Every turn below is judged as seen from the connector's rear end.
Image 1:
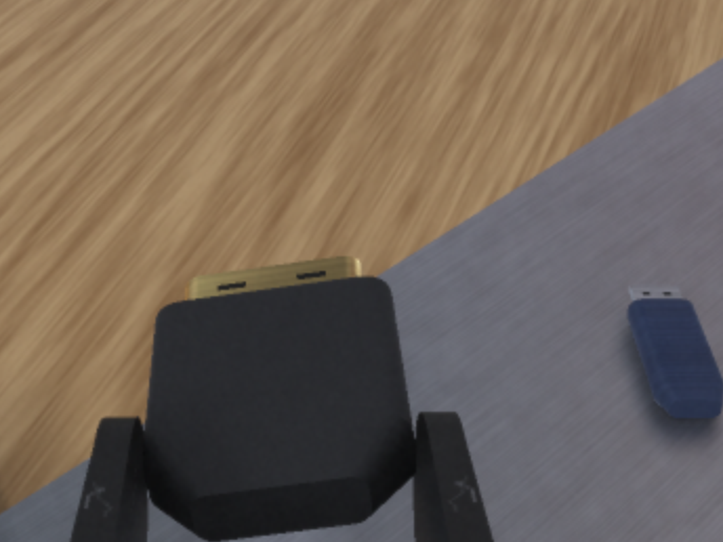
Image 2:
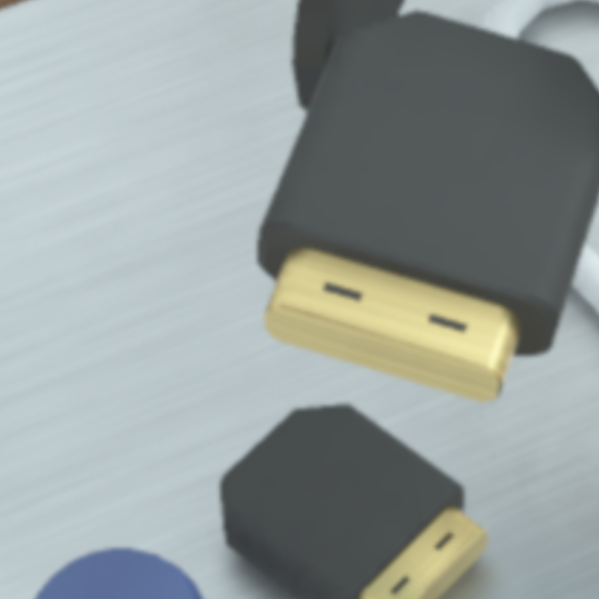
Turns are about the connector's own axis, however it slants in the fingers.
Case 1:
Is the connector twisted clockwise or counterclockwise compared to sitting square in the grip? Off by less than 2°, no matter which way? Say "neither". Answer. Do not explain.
counterclockwise
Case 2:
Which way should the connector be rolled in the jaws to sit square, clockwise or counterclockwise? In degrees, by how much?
8° clockwise
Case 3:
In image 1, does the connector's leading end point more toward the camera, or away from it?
away
